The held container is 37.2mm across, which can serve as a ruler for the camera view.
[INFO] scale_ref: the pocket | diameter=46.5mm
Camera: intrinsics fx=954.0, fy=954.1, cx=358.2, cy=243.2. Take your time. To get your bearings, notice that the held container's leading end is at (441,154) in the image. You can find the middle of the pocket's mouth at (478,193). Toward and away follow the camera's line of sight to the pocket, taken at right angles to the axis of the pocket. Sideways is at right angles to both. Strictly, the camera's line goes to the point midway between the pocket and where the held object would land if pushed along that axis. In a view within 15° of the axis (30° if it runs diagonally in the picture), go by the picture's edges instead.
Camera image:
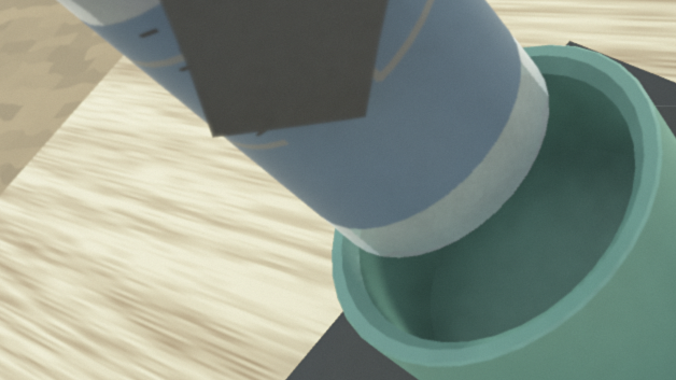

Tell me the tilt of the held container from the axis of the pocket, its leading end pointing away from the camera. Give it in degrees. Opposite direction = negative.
-1
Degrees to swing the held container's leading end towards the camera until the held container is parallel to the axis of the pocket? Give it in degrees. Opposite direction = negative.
-1
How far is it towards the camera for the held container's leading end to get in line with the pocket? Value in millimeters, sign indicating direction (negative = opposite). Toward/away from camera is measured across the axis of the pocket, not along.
+6
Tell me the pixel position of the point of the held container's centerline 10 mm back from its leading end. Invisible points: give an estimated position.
(404,116)
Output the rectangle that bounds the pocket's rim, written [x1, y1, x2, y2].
[352, 66, 628, 335]
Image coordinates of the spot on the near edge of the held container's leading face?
(496,211)
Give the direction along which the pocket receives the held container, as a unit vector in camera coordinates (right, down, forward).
[0.58, 0.48, 0.66]
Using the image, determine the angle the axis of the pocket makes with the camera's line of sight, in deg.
46
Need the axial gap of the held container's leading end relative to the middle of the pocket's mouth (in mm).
6
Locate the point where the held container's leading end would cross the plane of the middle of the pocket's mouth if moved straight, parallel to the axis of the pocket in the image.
(460,173)
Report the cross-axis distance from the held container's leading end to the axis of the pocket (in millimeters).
6
